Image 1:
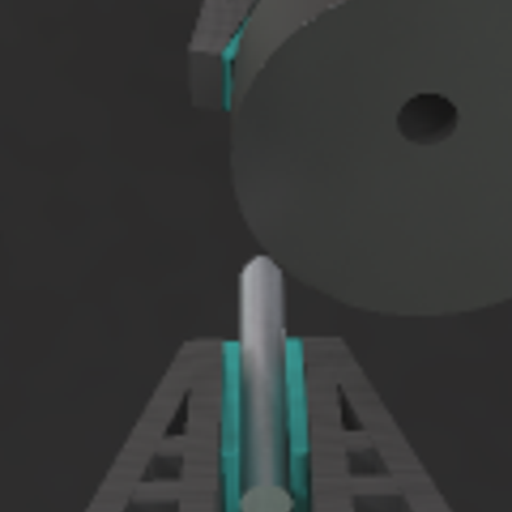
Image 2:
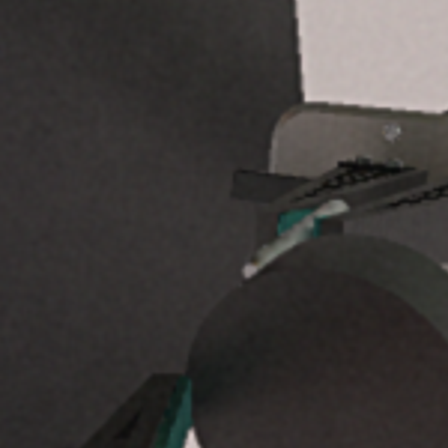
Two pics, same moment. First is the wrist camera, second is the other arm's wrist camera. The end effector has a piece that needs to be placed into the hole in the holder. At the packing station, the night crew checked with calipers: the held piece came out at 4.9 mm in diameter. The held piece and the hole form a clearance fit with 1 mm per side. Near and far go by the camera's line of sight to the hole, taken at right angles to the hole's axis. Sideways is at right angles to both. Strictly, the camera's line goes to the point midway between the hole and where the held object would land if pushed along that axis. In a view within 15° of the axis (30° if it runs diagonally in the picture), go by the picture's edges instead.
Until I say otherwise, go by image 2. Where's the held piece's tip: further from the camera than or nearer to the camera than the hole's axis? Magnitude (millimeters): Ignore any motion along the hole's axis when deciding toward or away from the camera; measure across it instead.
2.5 mm nearer
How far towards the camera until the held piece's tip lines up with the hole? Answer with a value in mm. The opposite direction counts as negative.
-2.5
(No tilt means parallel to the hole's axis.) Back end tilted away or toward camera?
away
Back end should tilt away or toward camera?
toward
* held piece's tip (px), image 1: (261, 264)
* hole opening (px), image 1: (427, 119)
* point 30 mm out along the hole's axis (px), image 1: (460, 285)
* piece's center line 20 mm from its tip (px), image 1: (263, 372)
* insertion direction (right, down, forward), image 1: [-0.01, -0.53, 0.85]
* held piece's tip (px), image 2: (250, 271)
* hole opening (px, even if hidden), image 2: (357, 401)
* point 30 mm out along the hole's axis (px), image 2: (412, 330)
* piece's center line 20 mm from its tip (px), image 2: (298, 238)
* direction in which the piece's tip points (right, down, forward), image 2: [-0.33, 0.27, -0.90]
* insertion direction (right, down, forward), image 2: [-0.33, 0.30, -0.89]
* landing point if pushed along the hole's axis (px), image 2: (248, 273)
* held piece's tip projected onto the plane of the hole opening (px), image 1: (261, 259)
